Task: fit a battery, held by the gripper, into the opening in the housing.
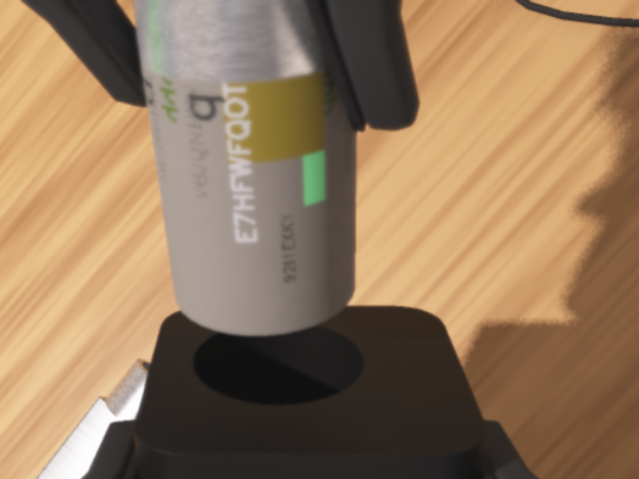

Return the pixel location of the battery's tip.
(265, 288)
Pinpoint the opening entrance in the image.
(278, 358)
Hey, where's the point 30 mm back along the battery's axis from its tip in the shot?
(250, 74)
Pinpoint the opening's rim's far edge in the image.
(277, 320)
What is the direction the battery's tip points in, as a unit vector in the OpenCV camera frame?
[0.05, 0.81, 0.58]
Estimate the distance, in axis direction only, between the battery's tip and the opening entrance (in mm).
15.0 mm
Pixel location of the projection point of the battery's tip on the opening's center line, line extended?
(278, 272)
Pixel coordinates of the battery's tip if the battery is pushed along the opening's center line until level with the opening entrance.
(265, 377)
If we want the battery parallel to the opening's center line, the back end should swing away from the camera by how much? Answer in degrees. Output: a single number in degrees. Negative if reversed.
6
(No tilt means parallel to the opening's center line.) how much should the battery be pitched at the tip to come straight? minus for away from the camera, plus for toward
+6°
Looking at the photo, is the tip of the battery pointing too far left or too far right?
It's pointing too far right.
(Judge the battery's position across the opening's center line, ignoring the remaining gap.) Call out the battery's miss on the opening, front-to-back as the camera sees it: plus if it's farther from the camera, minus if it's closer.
-5.9 mm
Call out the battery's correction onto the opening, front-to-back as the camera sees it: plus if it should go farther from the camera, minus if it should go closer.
+5.9 mm
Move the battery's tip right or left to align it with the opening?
right
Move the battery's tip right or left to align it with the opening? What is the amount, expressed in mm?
right, 2.0 mm
